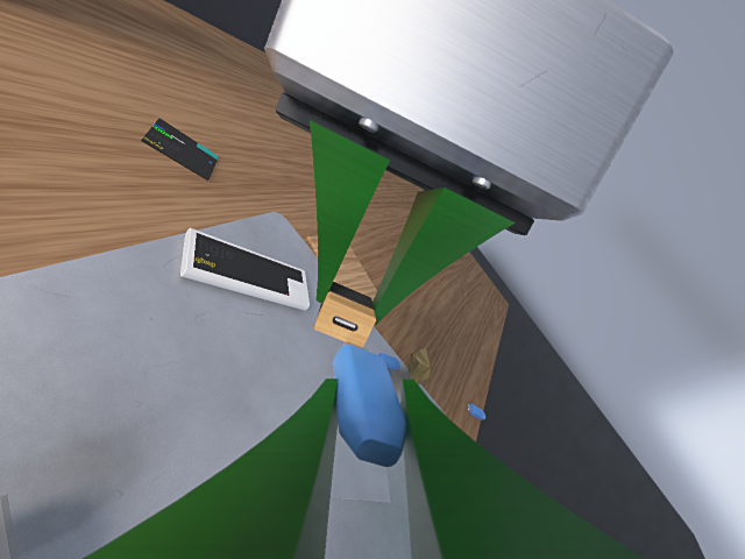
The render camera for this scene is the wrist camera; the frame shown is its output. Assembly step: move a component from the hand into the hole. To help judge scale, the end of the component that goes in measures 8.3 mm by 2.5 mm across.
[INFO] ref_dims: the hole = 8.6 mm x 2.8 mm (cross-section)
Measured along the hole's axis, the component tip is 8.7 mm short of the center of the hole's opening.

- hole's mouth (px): (345, 323)
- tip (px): (356, 348)
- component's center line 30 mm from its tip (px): (372, 423)
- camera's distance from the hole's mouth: 10.6 cm
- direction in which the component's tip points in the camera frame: [-0.15, -0.32, 0.93]
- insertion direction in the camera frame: [-0.06, -0.23, 0.97]
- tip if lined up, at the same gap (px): (344, 334)
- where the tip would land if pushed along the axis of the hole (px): (356, 336)
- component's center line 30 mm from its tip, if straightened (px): (358, 412)
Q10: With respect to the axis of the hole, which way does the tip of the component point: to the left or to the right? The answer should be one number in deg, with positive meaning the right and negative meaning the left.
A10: -5
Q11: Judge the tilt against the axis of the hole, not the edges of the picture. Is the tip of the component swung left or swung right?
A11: It's swung left.
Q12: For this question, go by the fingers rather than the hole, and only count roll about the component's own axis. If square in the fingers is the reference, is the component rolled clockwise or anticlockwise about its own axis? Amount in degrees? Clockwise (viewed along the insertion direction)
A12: clockwise, 27°
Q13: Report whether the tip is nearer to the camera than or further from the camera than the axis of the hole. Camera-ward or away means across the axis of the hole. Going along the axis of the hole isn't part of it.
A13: further
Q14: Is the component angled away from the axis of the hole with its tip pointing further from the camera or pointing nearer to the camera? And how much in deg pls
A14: nearer, 5°
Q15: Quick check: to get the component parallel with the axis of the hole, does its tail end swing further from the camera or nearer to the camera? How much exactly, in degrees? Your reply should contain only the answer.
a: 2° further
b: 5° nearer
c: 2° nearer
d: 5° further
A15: b
